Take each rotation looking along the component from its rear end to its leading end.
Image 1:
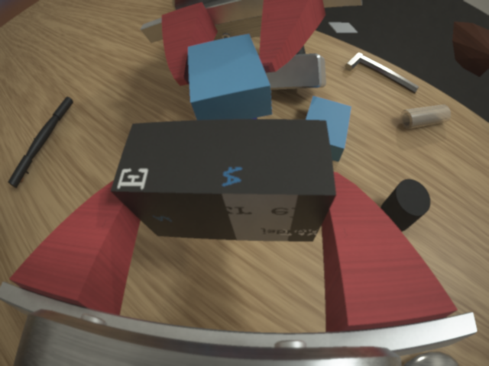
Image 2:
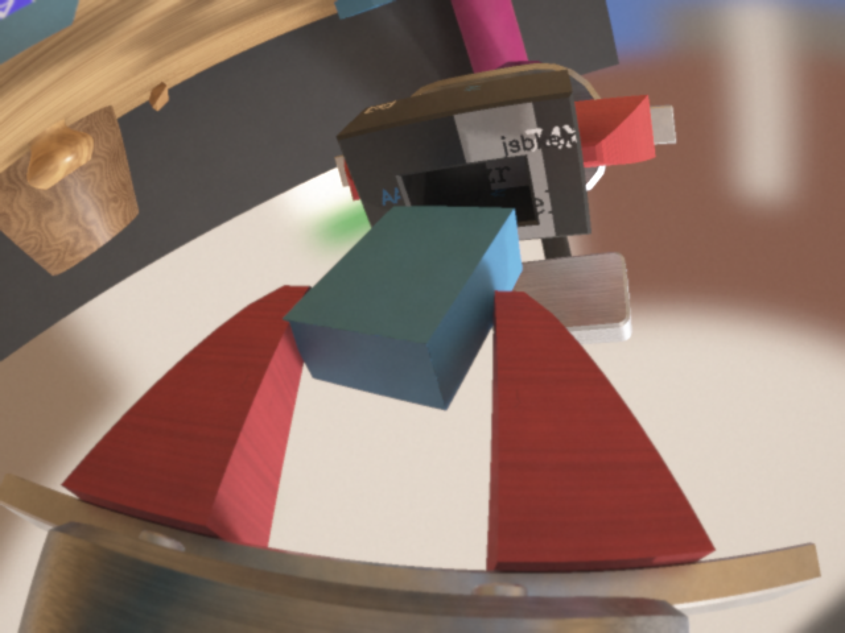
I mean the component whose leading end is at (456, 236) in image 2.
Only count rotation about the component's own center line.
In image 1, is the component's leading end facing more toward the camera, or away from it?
toward
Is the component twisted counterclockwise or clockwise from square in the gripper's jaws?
counterclockwise
